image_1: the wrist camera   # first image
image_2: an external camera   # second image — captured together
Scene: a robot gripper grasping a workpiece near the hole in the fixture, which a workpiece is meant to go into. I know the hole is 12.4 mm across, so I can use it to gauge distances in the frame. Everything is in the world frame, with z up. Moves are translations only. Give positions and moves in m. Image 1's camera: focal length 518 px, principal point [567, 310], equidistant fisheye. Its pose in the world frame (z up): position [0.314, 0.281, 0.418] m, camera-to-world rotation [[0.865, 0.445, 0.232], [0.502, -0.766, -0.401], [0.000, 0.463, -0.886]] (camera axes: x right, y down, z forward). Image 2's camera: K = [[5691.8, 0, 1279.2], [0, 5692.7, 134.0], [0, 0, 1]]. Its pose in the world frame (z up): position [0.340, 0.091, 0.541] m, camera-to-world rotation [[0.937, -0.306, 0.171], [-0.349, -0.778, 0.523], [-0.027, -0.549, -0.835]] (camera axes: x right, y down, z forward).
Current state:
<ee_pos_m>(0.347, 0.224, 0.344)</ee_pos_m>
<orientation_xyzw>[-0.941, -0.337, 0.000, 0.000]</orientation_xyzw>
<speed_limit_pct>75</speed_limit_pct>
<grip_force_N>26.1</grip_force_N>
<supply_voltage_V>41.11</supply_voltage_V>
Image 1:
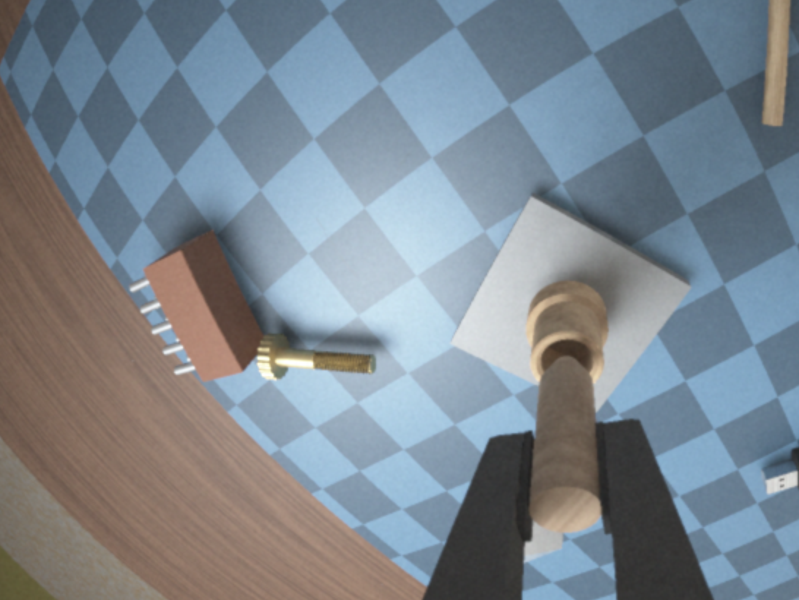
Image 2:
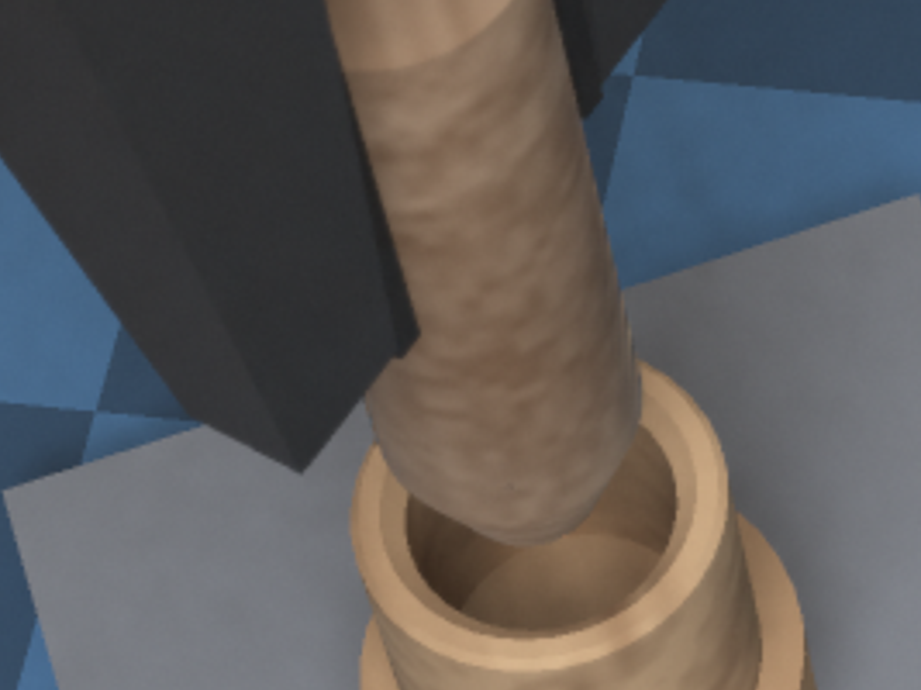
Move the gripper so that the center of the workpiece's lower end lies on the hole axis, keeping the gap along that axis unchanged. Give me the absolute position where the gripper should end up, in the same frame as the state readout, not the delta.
(0.347, 0.224, 0.344)
